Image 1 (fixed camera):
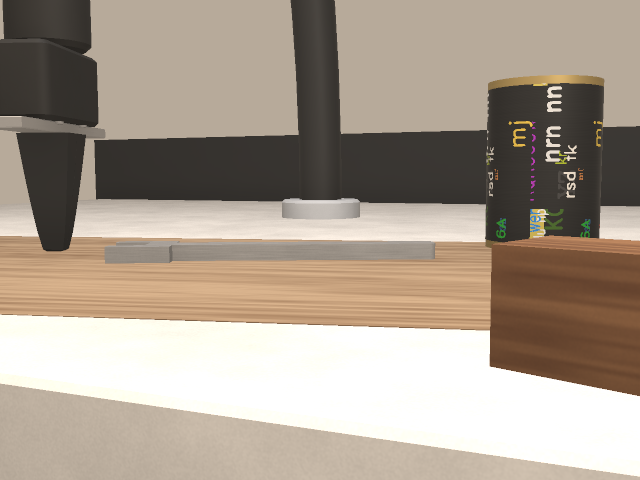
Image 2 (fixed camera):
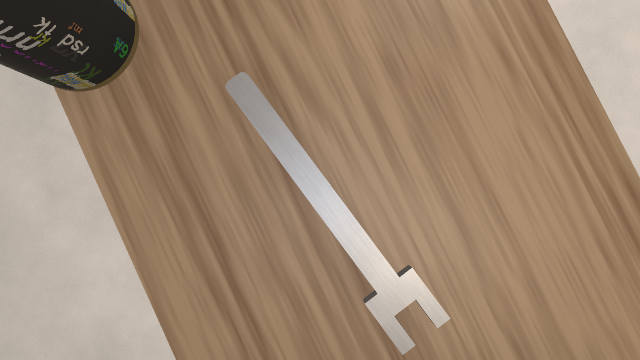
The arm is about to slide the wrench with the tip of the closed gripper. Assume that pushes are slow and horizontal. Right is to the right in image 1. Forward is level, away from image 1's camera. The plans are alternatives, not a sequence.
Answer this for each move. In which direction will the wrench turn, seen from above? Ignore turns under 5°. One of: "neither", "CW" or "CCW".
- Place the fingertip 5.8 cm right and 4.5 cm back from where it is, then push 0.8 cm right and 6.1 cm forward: CW
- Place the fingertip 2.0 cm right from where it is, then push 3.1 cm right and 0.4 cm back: neither
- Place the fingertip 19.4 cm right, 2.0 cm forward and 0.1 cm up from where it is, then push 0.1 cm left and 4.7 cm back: CW
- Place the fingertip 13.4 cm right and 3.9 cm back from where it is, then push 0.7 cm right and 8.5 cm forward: CCW
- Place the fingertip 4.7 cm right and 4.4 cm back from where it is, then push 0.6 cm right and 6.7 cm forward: CW
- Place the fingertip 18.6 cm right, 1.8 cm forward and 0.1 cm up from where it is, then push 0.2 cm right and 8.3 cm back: CW
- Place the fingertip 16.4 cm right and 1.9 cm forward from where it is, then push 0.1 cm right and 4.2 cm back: CW
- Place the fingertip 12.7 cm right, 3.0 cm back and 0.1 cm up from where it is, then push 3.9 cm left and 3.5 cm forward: CW
